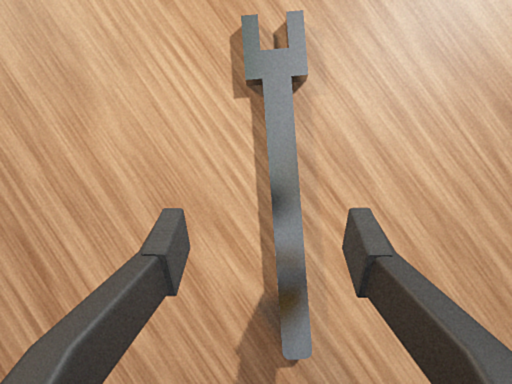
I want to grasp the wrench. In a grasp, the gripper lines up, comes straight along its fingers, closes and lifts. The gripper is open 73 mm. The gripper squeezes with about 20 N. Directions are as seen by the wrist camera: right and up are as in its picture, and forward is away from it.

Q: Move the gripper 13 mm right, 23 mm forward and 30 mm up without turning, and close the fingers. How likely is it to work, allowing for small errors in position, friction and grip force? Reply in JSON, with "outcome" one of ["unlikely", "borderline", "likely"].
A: {"outcome": "borderline"}

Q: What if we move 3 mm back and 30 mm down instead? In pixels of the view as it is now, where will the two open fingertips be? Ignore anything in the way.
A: [186, 295] and [346, 296]

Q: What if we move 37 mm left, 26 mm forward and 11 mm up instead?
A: [132, 204] and [264, 203]

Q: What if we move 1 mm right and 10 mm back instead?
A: [184, 232] and [354, 232]

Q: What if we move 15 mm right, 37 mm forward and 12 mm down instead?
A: [227, 241] and [352, 241]

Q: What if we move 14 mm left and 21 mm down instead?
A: [158, 274] and [315, 275]
